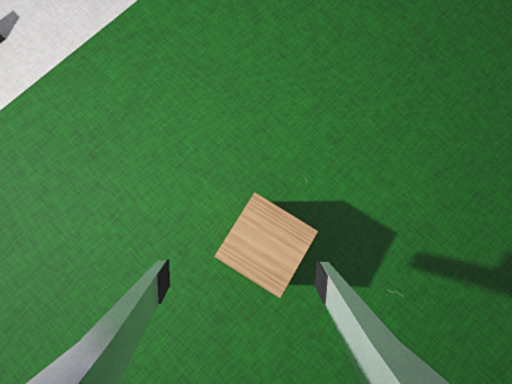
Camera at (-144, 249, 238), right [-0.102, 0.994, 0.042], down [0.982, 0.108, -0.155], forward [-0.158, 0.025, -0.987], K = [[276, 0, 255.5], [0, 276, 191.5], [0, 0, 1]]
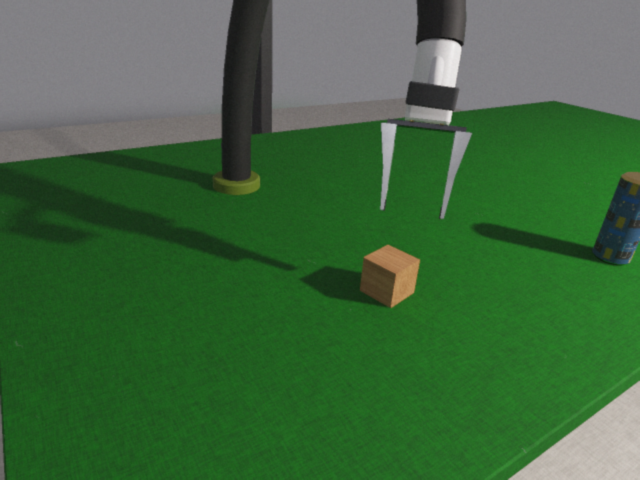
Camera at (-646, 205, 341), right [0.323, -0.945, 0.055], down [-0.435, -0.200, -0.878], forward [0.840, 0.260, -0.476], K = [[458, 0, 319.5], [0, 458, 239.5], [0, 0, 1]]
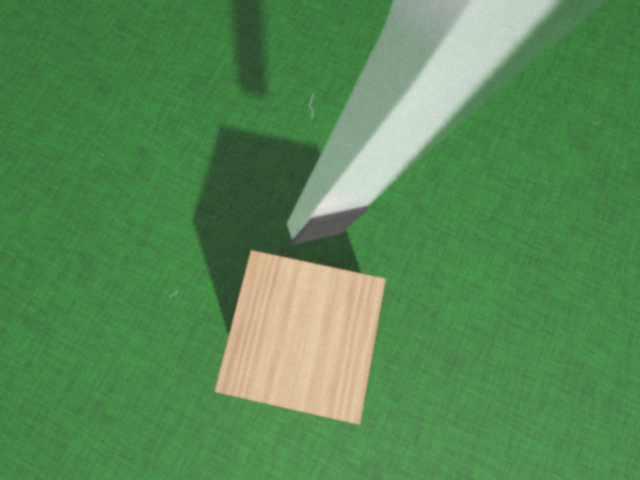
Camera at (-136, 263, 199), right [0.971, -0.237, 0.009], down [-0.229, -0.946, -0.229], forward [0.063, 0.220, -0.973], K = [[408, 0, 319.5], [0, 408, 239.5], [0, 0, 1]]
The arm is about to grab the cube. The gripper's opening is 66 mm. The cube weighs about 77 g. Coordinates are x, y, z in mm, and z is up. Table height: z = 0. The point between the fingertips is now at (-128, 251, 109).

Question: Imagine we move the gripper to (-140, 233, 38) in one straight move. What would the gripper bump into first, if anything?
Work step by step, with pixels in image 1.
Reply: Path of the gripper's tip: (243, 272) to (221, 238)
Height above the table: 109 mm to 38 mm
After 60 mm, a finger hits the cube at (274, 252).
Answer: The cube

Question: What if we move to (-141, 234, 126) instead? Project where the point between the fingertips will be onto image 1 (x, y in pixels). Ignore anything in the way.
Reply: (207, 239)

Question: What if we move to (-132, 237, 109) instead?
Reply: (215, 259)

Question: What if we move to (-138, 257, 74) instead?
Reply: (256, 248)
